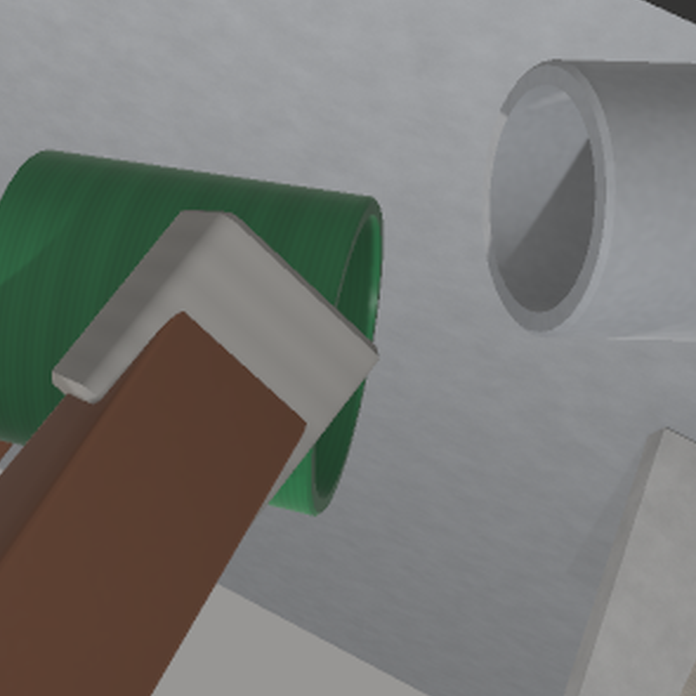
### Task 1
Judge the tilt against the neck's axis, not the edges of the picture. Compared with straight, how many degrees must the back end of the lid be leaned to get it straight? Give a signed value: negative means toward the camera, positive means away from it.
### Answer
-27°
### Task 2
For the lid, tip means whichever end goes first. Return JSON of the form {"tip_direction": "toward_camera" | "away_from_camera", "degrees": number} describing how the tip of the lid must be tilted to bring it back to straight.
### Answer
{"tip_direction": "away_from_camera", "degrees": 27}
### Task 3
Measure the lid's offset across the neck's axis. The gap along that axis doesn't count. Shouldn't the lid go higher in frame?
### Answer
Yes
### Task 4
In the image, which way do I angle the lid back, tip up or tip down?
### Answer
Tip up
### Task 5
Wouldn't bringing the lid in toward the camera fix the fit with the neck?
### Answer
Yes
